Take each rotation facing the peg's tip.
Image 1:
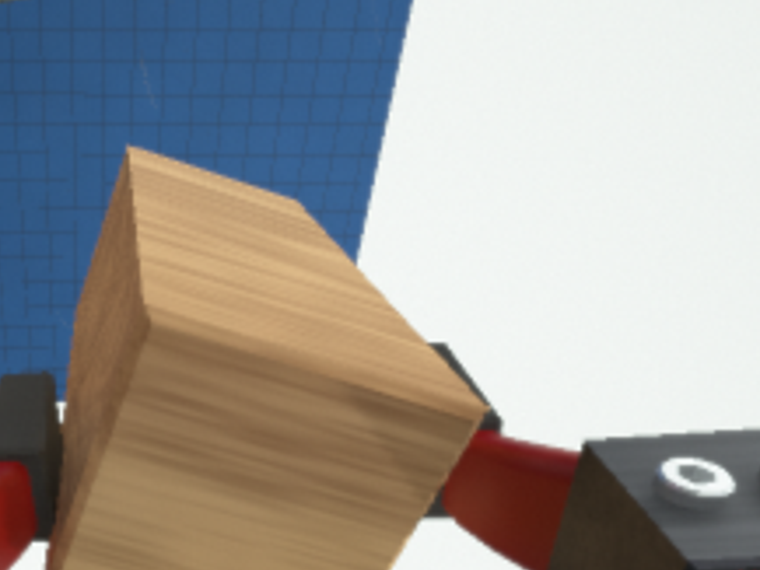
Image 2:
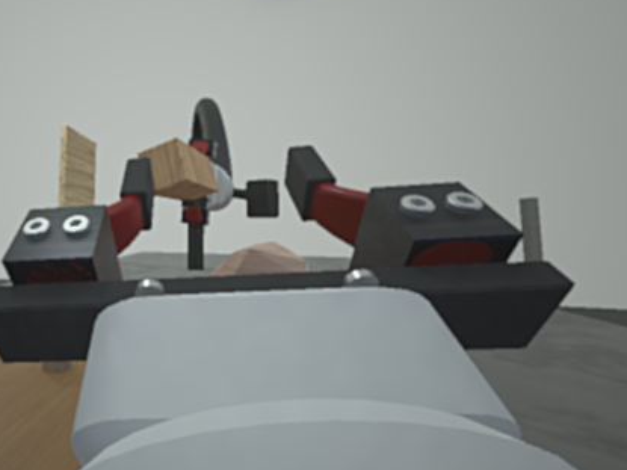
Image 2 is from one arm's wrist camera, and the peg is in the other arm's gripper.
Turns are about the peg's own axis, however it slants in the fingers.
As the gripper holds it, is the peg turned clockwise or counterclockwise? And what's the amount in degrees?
counterclockwise, 23 degrees

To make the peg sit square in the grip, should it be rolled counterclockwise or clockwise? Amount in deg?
clockwise, 23 degrees
